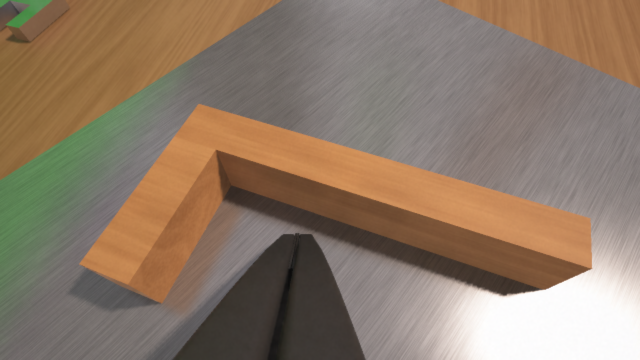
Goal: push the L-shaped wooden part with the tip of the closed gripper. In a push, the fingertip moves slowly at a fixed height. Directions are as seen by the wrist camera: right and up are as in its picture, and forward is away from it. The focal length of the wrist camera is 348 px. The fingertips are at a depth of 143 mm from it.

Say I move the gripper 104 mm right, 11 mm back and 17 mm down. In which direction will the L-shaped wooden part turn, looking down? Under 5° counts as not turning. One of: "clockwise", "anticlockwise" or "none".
none

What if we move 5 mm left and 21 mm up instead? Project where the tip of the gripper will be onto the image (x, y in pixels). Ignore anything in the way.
(286, 193)

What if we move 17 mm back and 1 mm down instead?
(294, 257)
